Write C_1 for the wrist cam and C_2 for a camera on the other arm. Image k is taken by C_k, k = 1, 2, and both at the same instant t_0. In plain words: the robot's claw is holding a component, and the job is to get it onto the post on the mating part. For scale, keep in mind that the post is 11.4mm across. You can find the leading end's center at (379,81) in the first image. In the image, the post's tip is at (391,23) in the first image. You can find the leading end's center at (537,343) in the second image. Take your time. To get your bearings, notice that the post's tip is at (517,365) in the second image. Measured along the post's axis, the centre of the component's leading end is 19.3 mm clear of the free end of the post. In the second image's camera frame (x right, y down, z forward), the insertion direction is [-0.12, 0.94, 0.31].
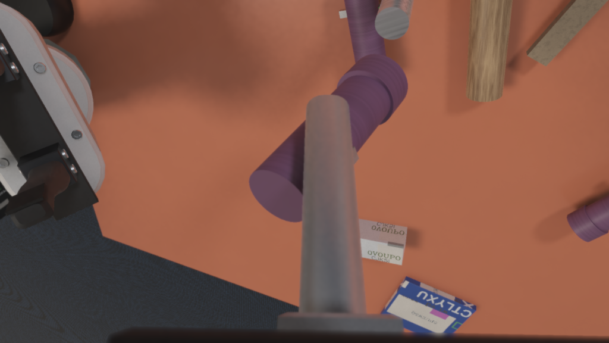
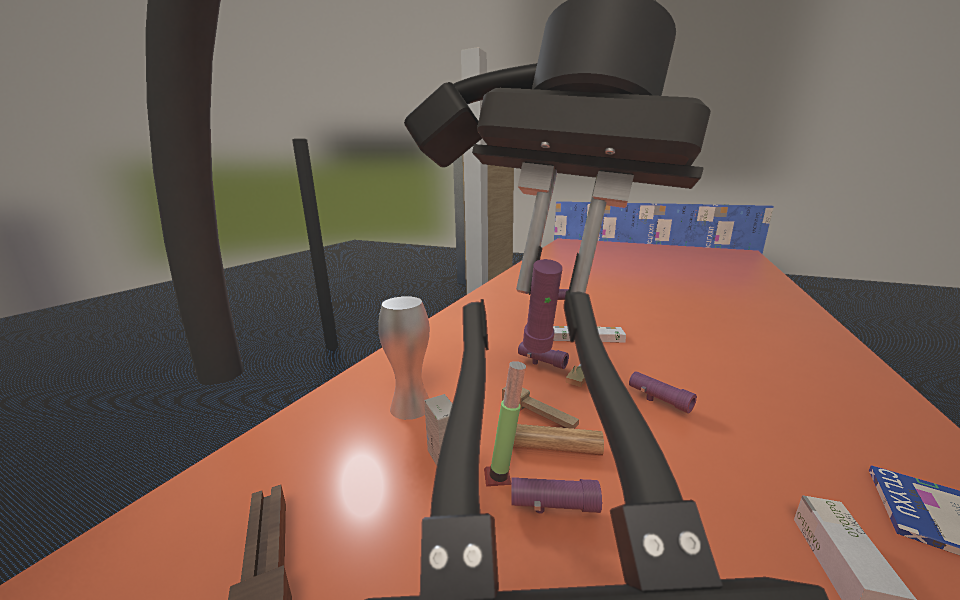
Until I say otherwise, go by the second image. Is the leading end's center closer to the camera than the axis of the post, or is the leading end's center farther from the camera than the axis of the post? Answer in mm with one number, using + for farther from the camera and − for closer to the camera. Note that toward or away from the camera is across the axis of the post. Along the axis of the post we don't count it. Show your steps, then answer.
The second image: leading end at (537,343), post at (517,365)
The first image: leading end at (379,81), post at (391,23)
Let g be the gap along the axis, d the offset away from the second image's camera, and s the offset to the right in the second image
s ≈ 10.4 mm
In the second image it looks 16.2 mm out along the axis: 0.89 g + 0.45 d - 0.01 s = 16.2
In the first image it looks 1.0 mm across the axis (right is positive): 0.96 d + 0.27 s = 1.0
Solving: g = 19.3 mm, d = -1.9 mm
Answer: -1.9
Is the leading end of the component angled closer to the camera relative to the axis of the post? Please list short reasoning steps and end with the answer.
If it were straight, the component would be seen about 67° from end-on
It's seen about 50° from end-on
Its rear end leans 67 - 50 = 17° closer to the camera, so its leading end points farther from the camera
Answer: No
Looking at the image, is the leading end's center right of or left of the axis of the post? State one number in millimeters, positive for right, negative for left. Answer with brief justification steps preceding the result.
Leading end at (537,343), post at (517,365)
Gap along the axis ≈ 19.3 mm
Pushed straight on, it lands at (532,369)
Its miss has a component of 15.5 px right
Scale that way ≈ 1.49 px/mm
Offset = 15.5 / 1.49 = 10.4 mm
Answer: 10.4
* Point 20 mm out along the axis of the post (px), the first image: (384,53)
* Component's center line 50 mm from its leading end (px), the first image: (295,177)
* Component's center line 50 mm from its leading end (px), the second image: (546,278)
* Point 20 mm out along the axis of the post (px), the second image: (522,338)
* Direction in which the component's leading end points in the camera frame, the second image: [-0.02, 0.83, 0.56]
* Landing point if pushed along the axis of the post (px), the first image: (387,52)
